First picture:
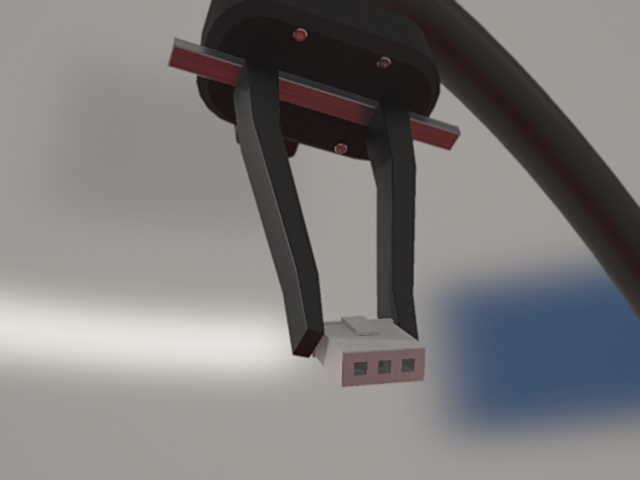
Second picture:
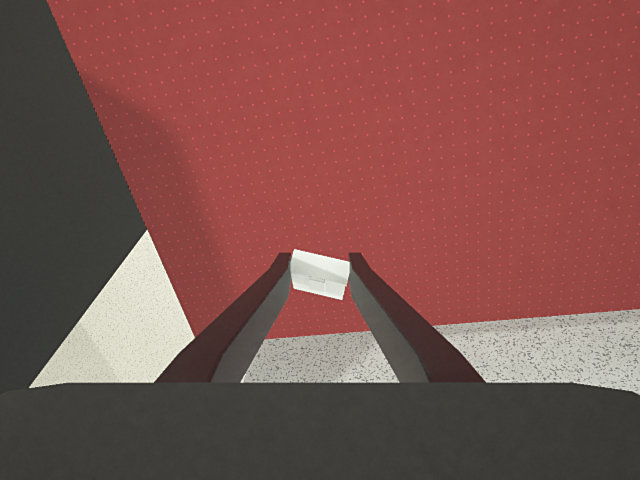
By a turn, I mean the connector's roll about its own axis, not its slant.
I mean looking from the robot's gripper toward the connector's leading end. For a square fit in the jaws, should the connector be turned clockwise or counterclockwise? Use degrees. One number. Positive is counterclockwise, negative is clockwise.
14
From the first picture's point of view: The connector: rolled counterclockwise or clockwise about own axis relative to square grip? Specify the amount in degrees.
Counterclockwise, 14°
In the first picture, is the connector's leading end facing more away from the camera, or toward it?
Toward
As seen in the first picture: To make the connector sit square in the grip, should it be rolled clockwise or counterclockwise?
Clockwise
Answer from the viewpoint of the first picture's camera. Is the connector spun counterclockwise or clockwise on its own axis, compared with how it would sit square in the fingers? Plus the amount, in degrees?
Counterclockwise, 14°
